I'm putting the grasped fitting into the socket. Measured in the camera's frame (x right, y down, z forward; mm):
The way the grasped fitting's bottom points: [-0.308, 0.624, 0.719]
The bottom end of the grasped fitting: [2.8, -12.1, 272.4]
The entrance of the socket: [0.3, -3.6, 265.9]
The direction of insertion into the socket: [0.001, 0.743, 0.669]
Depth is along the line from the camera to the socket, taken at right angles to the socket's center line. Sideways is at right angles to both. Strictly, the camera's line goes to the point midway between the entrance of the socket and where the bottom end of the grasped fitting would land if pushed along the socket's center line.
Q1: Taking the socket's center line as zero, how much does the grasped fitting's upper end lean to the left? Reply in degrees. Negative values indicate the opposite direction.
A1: -18
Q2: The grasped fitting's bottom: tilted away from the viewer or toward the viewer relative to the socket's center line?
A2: away
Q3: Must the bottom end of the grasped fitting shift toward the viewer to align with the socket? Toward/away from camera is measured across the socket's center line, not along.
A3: yes
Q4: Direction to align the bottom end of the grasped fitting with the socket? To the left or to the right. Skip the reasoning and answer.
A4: left
